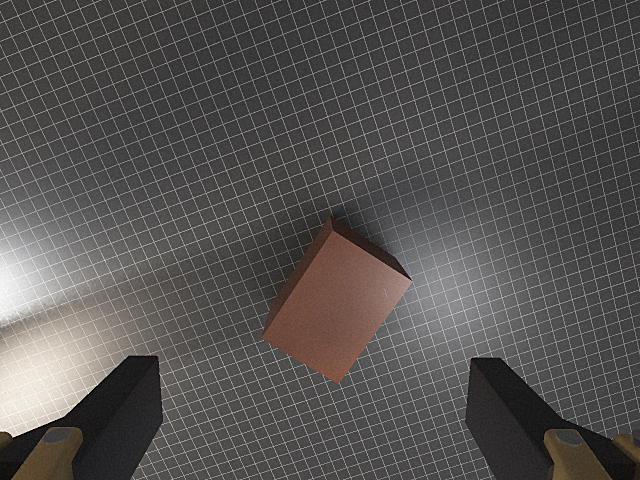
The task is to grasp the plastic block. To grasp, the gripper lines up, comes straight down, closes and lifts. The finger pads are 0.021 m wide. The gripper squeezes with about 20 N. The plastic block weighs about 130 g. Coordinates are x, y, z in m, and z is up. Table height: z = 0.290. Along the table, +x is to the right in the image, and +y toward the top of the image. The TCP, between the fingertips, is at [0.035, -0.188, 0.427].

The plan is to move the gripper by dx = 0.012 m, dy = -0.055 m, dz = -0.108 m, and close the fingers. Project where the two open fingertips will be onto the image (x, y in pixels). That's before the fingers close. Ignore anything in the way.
[257, 371] and [415, 372]

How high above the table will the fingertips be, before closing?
0.029 m

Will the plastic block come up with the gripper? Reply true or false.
false

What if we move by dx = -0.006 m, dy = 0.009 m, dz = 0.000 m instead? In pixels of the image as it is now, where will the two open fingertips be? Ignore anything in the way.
[137, 360] and [449, 361]

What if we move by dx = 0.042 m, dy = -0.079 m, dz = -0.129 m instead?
[312, 389] and [454, 390]

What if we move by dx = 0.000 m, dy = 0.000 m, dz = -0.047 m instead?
[203, 324] and [427, 326]

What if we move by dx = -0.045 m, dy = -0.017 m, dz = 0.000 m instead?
[12, 440] and [312, 441]

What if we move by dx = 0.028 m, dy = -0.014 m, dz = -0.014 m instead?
[265, 403] and [534, 404]

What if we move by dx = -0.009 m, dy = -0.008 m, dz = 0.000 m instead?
[133, 414] and [436, 415]

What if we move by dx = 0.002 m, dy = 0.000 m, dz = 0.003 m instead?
[164, 395] and [479, 396]

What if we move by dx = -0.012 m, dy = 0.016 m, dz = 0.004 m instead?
[106, 344] and [433, 346]
